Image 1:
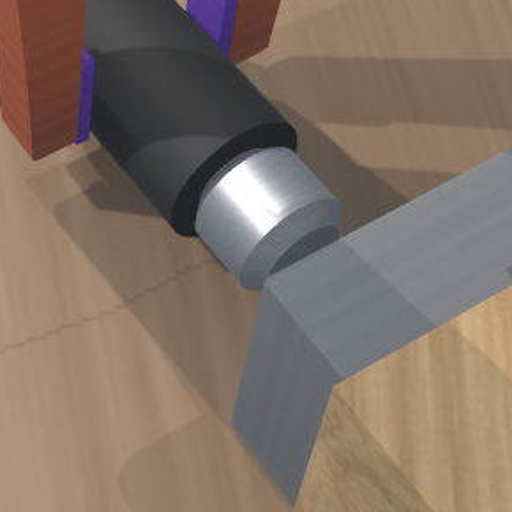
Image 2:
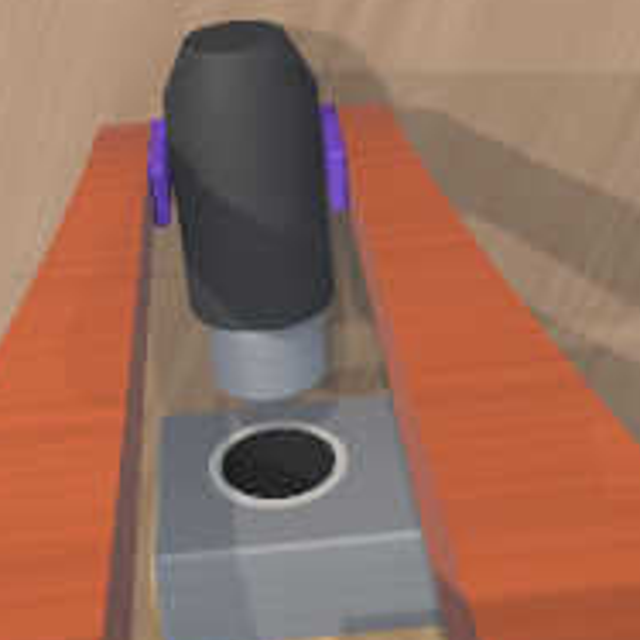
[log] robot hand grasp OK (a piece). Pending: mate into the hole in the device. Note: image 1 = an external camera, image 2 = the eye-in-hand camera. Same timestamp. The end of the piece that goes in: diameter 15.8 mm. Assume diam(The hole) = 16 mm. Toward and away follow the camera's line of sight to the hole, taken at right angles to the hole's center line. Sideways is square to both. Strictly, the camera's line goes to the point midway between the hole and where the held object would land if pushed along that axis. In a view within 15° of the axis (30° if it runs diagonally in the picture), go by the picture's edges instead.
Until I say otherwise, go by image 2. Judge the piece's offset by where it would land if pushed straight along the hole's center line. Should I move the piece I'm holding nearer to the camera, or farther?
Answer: I should move it nearer.
